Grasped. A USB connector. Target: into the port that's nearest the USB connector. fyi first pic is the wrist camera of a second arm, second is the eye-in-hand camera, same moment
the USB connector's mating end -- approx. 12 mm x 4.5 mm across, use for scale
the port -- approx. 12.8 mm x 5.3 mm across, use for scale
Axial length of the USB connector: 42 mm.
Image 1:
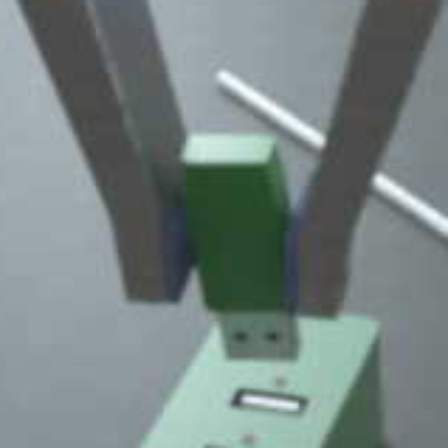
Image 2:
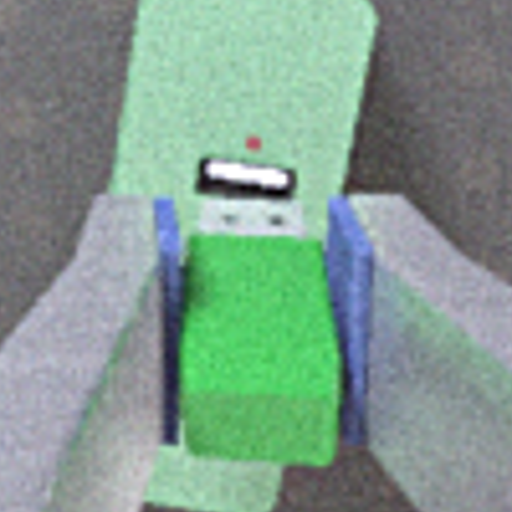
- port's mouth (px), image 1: (268, 402)
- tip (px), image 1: (264, 353)
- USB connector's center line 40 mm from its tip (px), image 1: (230, 159)
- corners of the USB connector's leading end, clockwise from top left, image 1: (231, 344), (302, 344), (297, 362), (225, 361)
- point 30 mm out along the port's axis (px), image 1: (256, 259)
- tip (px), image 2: (251, 216)
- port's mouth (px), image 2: (245, 182)
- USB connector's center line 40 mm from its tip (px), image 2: (260, 414)
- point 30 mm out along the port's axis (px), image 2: (265, 291)
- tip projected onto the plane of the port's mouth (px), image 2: (245, 182)
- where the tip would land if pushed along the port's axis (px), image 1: (268, 402)

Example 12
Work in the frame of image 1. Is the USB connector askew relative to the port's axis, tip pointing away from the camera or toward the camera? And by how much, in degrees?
away, 1.9°

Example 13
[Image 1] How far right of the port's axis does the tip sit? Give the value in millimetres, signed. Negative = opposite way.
-0.1

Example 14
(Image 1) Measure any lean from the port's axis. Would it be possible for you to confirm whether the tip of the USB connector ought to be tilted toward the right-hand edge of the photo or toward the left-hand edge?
It ought to be tilted toward the left-hand edge.

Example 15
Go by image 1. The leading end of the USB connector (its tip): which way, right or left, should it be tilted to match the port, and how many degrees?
Left, 3.6°

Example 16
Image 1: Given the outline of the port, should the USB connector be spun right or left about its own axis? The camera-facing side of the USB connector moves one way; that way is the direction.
left

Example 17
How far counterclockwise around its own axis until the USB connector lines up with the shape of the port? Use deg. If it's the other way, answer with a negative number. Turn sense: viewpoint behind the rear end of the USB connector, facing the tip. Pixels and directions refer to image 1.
-8.3
